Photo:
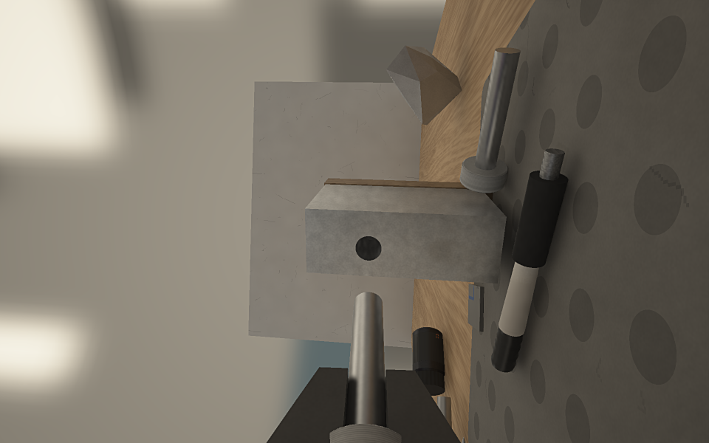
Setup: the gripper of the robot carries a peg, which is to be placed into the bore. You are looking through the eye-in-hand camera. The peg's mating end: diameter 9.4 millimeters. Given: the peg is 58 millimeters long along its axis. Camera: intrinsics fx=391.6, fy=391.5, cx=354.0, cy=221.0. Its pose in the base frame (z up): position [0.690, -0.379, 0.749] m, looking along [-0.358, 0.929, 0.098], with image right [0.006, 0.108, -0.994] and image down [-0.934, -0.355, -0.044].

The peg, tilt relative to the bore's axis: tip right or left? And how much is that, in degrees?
Left, 5 degrees
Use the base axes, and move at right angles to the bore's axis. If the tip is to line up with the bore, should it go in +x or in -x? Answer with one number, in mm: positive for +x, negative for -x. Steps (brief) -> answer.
Move right ≈ -3.4 mm, along [-0.13, -0.01, -0.99]
Move away from the camera ≈ -1.6 mm, along [-0.99, -0.06, 0.13]
x: -3.4 × -0.13 + -1.6 × -0.99 = 2.0 mm
So: 2.0
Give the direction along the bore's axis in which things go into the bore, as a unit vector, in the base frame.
[-0.06, 1.00, 0.00]
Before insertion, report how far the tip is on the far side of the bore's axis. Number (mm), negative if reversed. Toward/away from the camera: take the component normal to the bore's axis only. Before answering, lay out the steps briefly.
Tip at (368, 303), bore at (368, 248)
Gap along the axis ≈ 43.4 mm
Pushed straight in, it lands at (375, 253)
Its miss has a component of 3.4 px away from the camera
Scale that way ≈ 2.17 px/mm
Offset = 3.4 / 2.17 = 1.6 mm
So: 1.6
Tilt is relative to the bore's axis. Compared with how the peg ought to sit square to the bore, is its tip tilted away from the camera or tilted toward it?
Toward it
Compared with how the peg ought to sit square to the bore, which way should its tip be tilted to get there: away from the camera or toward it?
Away from the camera
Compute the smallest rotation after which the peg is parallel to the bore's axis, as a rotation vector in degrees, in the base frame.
[-4, 0, 9]
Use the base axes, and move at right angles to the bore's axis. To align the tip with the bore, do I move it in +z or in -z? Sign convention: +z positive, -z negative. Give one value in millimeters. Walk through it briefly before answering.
Move right ≈ -3.4 mm, along [-0.13, -0.01, -0.99]
Move away from the camera ≈ -1.6 mm, along [-0.99, -0.06, 0.13]
z: -3.4 × -0.99 + -1.6 × 0.13 = 3.2 mm
So: 3.2
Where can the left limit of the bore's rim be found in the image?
(355, 246)
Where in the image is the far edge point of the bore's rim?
(366, 260)
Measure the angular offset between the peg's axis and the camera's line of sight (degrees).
39 degrees
